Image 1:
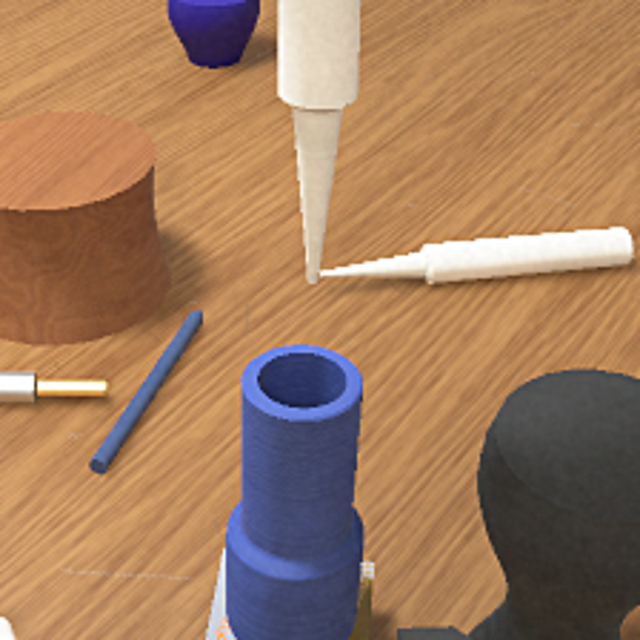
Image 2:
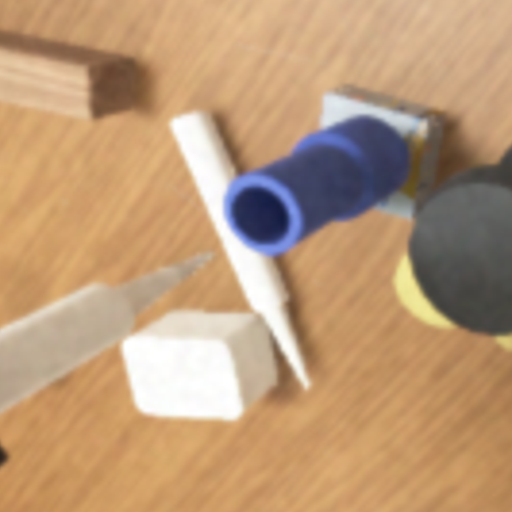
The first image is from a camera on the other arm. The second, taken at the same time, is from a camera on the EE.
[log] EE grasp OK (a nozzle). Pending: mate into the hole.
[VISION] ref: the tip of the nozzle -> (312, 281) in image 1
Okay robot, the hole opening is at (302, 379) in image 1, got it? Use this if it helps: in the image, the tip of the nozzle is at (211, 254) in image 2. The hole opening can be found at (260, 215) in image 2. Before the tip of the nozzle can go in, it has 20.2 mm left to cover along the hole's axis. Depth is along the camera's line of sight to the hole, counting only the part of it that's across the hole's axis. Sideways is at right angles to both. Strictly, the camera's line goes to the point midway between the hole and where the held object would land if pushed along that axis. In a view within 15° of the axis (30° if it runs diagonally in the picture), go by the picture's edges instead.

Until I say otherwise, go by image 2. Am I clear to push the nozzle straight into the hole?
Yes. It's lined up and straight, so push it straight in.
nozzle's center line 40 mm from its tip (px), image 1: (319, 31)
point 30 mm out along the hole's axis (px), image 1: (307, 218)
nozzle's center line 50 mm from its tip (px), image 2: (20, 359)
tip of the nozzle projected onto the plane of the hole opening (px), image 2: (264, 224)
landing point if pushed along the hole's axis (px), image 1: (308, 387)
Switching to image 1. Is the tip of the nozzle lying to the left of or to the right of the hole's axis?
right
